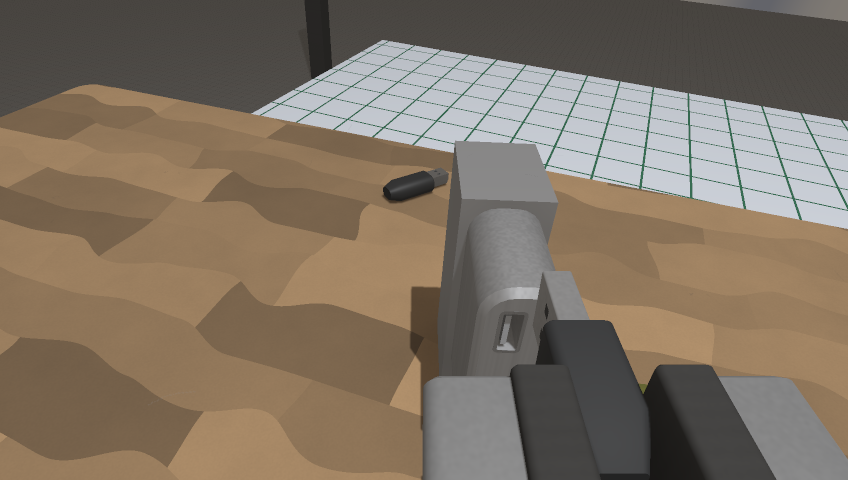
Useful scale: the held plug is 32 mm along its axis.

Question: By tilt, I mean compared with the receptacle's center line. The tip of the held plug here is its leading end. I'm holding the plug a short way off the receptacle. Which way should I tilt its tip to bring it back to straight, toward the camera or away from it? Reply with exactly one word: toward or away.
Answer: toward
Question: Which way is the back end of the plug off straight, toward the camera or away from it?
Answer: Toward the camera, by 2°.
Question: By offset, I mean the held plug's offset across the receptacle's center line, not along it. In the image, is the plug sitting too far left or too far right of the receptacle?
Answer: Right
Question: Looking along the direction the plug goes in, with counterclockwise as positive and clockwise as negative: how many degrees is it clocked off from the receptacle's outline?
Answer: 3°
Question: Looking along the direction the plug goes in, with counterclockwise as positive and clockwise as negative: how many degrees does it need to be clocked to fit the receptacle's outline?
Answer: -3°
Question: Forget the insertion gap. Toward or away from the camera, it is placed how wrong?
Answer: Too much toward the camera
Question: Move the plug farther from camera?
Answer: Yes
